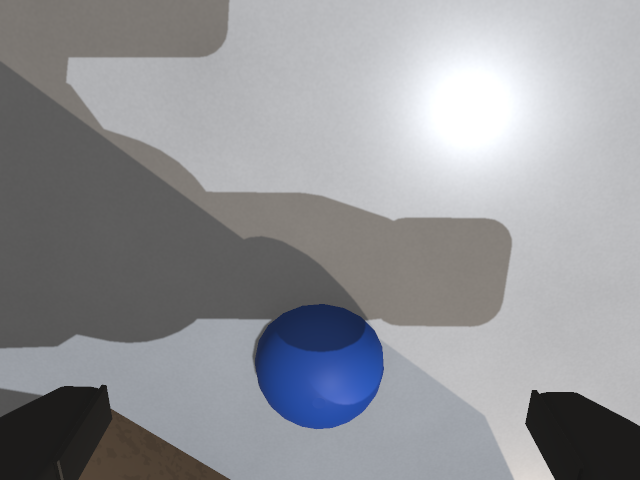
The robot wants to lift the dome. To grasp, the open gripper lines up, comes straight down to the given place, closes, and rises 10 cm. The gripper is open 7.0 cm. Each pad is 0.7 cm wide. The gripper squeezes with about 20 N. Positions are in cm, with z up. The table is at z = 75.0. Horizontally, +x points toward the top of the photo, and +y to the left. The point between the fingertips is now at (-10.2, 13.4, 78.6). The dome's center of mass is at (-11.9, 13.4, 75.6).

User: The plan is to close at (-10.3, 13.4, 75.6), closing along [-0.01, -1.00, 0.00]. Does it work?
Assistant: No.
